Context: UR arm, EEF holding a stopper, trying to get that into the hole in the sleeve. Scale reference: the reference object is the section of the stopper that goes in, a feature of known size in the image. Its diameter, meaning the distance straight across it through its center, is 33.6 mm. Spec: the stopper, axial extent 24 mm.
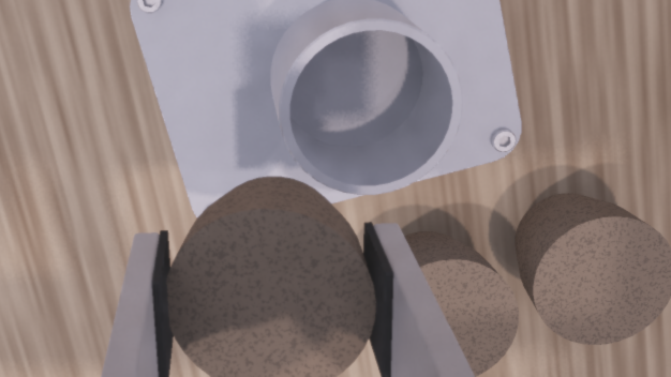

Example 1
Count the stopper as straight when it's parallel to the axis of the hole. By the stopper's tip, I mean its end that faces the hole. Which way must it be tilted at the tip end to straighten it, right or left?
left
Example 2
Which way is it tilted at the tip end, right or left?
right
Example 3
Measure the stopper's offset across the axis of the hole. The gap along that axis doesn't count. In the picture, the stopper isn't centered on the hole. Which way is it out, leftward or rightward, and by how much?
Leftward, 26.9 mm
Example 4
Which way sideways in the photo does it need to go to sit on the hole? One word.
right
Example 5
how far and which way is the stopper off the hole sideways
26.9 mm left
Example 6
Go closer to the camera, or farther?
Closer.
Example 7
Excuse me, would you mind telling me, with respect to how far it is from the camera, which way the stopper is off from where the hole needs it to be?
Too far from the camera
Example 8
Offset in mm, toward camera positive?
-14.0 mm
